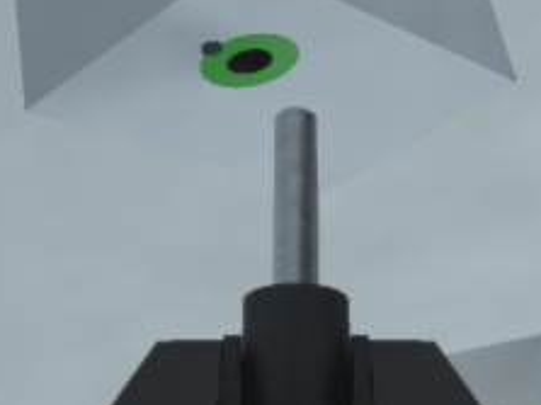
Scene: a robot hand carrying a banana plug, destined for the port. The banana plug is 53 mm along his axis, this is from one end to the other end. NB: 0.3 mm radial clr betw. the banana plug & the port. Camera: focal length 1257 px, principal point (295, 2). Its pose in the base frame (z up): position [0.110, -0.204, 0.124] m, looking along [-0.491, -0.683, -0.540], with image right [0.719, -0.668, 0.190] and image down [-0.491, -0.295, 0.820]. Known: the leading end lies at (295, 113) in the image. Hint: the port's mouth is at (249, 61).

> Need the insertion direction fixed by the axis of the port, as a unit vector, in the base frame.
[0.00, 0.00, -1.00]
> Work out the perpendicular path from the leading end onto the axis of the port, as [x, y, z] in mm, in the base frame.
[-2.5, 2.1, 0.0]
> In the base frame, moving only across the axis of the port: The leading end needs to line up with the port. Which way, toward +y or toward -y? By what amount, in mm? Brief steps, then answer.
Move to the right ≈ -3.2 mm, along [0.79, -0.61, 0.00]
Move away from the viewer ≈ -0.1 mm, along [-0.61, -0.79, 0.00]
y: -3.2 × -0.61 + -0.1 × -0.79 = 2.0 mm
Answer: 2.0 mm +y
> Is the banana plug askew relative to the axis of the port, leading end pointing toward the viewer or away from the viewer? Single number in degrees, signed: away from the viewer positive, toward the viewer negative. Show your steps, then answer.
If it were straight, the banana plug would be seen about 62° from end-on
It's seen about 61° from end-on
Its back end leans 62 - 61 = 1° toward the viewer, so its leading end points away from the viewer
Answer: +1
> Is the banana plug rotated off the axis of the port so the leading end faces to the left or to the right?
Right
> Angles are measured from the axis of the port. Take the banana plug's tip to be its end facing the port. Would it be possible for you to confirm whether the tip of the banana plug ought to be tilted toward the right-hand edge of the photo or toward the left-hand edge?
It ought to be tilted toward the left-hand edge.
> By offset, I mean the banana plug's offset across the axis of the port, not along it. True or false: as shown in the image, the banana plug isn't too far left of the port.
True
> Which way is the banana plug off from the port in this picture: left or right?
right
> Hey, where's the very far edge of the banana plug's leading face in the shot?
(297, 120)
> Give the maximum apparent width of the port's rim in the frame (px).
48
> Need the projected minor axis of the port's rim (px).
24
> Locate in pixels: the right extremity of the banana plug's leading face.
(311, 113)
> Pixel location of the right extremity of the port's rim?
(273, 56)
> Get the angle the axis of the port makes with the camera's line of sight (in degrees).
59
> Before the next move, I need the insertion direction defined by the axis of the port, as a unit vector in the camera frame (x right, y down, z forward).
[-0.19, -0.82, 0.54]
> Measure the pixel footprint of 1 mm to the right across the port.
10.6
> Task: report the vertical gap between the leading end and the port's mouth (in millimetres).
6.4
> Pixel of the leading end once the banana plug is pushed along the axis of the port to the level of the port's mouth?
(283, 54)
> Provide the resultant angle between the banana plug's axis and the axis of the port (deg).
11
